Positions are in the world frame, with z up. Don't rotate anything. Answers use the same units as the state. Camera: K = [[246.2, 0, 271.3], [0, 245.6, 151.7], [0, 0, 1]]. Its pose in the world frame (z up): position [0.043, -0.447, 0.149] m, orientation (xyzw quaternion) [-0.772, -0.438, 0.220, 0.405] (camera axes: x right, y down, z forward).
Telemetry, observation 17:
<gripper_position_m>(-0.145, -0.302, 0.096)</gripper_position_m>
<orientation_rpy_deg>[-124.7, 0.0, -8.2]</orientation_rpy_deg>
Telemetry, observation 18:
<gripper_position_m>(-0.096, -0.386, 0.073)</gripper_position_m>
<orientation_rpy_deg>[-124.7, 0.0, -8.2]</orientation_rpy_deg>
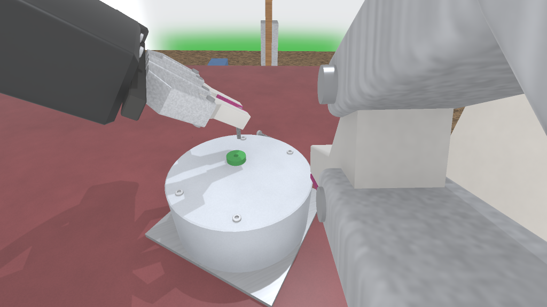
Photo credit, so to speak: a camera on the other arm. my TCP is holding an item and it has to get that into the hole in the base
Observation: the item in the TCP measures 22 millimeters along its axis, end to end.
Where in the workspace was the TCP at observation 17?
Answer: (-0.145, -0.302, 0.096)
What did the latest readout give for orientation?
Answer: [-124.7, 0.0, -8.2]
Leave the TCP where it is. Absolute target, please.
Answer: (-0.096, -0.386, 0.073)
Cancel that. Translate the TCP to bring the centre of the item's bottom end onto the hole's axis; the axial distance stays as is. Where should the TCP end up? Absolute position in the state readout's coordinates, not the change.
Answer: (-0.090, -0.392, 0.073)
